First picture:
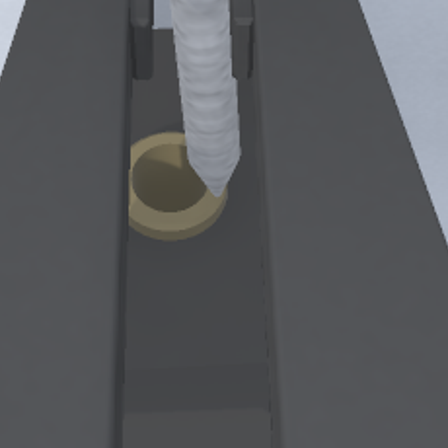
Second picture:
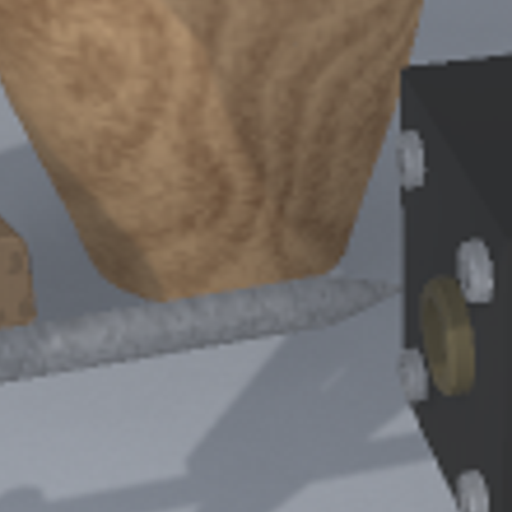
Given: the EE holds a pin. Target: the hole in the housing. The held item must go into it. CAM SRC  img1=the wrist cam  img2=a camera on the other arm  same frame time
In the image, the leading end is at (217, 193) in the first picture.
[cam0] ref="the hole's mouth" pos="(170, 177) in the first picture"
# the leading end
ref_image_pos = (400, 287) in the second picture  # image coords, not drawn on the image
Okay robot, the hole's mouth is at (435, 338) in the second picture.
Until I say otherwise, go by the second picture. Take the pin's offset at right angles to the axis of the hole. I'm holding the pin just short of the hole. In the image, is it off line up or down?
up
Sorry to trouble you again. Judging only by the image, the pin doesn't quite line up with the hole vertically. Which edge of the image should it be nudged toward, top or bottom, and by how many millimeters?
Bottom, 4.2 mm
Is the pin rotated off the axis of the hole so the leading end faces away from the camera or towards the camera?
Away
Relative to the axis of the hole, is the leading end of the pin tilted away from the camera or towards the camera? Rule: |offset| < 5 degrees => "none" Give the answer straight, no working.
none
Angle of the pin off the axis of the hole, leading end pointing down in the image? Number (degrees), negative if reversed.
-2
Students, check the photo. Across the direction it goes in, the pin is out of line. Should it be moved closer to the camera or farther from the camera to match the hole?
Closer
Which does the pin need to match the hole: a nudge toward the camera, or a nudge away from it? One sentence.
It needs a nudge toward the camera.
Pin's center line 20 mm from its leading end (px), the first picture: (204, 39)
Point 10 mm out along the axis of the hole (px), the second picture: (307, 357)
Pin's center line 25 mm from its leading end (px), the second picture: (79, 343)
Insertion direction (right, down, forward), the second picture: [0.97, -0.14, 0.20]
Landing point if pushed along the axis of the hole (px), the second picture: (422, 284)
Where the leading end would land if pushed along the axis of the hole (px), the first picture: (217, 205)
